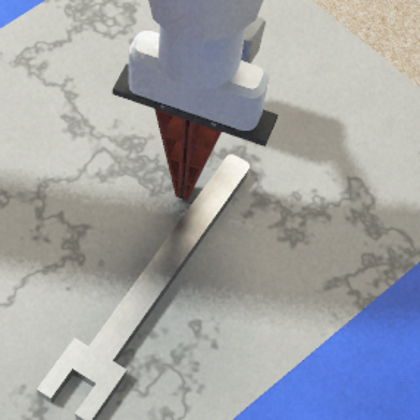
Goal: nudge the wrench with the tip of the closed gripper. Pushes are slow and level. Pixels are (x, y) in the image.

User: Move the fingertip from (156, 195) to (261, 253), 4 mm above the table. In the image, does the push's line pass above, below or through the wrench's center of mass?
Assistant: Above it

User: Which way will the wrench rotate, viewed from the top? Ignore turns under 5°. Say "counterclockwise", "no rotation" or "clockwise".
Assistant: clockwise
